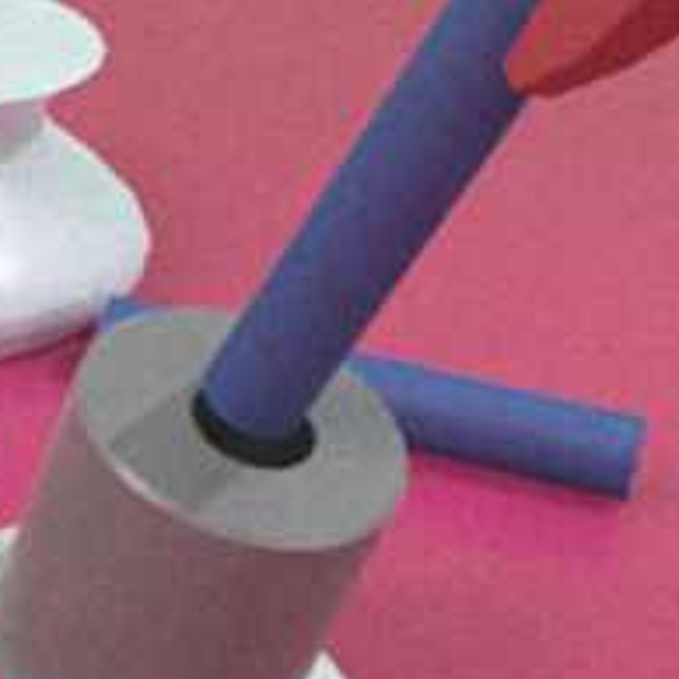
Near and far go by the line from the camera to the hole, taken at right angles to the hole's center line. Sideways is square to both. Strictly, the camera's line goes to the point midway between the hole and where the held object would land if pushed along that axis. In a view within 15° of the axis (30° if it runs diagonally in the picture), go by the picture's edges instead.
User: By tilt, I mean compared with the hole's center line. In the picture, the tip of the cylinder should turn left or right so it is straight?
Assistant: right
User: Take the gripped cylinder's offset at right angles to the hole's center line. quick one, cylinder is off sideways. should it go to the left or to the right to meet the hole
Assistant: to the right
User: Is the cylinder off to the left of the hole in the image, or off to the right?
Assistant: It's off to the left.
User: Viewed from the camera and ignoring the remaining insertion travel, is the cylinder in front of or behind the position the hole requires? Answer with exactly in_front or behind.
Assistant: behind
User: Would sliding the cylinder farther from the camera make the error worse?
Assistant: Yes
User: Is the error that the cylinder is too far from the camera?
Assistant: Yes
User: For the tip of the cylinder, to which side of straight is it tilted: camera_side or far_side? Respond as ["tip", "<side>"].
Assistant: ["tip", "far_side"]
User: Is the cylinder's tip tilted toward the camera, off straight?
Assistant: No.
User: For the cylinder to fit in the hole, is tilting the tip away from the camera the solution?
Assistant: No
